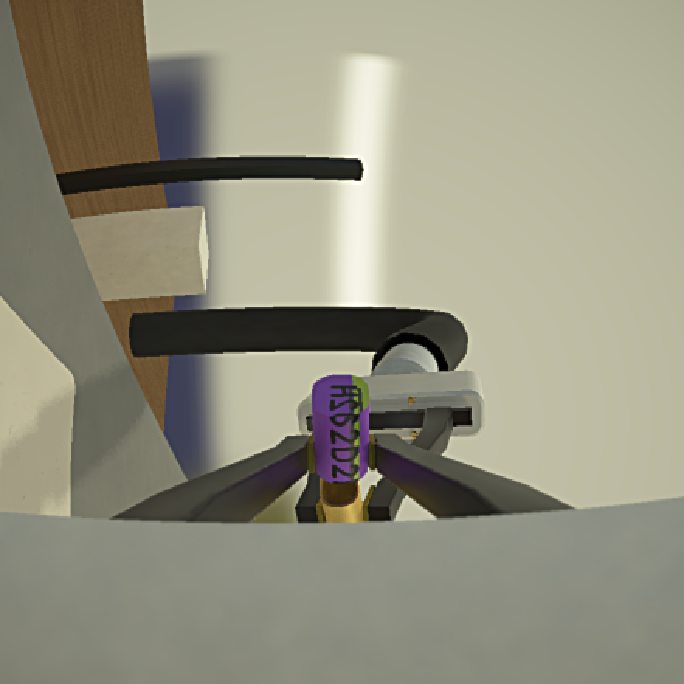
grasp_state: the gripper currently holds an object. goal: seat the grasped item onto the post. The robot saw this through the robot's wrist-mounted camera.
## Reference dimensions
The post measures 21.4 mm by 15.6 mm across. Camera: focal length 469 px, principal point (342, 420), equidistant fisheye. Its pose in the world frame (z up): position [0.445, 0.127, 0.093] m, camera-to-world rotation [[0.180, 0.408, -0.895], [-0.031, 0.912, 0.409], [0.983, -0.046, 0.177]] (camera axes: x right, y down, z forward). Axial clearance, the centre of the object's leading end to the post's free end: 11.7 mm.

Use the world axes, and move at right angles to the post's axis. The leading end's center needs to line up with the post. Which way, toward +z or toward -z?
-z
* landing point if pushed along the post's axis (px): (345, 479)
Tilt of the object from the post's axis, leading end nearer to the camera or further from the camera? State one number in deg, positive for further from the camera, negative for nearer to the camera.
-6
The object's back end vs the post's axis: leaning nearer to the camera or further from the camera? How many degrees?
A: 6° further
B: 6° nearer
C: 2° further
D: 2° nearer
A
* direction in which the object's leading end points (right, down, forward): [0.01, 0.79, 0.61]
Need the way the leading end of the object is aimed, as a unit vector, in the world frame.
[-0.22, 0.97, 0.09]
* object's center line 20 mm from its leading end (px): (341, 419)
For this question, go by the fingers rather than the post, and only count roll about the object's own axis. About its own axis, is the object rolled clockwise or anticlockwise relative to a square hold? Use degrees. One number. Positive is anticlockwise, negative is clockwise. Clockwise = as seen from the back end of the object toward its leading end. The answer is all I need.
0
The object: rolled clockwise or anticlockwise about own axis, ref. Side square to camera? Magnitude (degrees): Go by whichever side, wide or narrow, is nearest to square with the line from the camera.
0°
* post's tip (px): (338, 485)
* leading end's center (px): (341, 460)
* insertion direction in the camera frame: [0.13, 0.70, 0.70]
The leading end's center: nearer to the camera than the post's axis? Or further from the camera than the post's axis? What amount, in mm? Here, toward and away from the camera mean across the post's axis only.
2.1 mm further
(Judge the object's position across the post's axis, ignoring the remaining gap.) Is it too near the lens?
No
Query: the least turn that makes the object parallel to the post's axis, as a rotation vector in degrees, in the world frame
[8, 1, 6]
